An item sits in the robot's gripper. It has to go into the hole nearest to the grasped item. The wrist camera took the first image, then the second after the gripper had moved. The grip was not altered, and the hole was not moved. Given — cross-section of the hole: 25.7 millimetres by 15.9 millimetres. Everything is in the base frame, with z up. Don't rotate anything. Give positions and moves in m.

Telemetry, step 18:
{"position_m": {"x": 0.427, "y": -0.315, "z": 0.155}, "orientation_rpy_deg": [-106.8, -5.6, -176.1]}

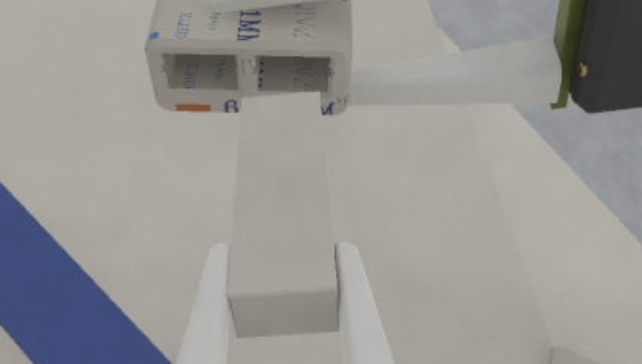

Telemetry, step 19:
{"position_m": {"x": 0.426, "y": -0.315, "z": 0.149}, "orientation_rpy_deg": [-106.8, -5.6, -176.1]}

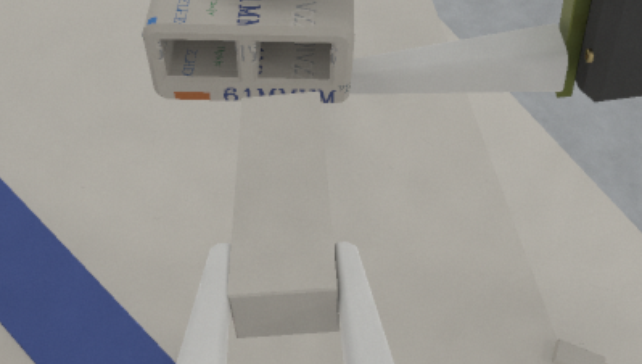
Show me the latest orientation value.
[-106.8, -5.6, -176.1]
